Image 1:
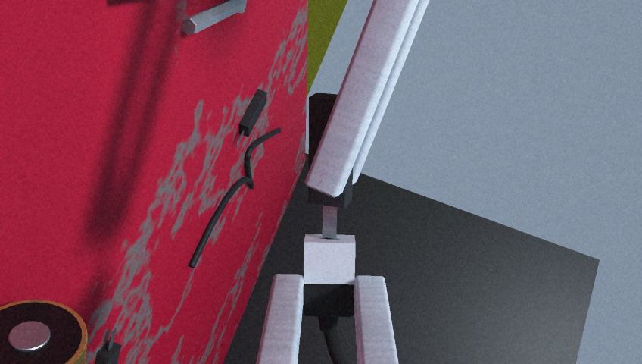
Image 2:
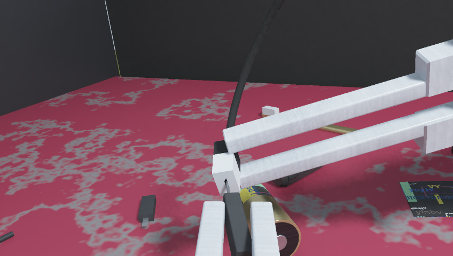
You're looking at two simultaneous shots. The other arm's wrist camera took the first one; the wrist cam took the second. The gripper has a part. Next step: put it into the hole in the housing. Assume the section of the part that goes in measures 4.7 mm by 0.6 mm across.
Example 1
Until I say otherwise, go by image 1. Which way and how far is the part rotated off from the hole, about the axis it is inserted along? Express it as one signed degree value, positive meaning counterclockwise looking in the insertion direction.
-18°

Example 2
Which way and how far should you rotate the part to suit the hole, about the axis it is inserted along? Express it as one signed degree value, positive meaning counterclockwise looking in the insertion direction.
+18°

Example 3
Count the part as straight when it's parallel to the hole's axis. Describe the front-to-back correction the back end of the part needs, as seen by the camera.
Leaning away from the camera

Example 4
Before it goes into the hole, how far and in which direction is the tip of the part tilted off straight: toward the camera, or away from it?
11° away from the camera
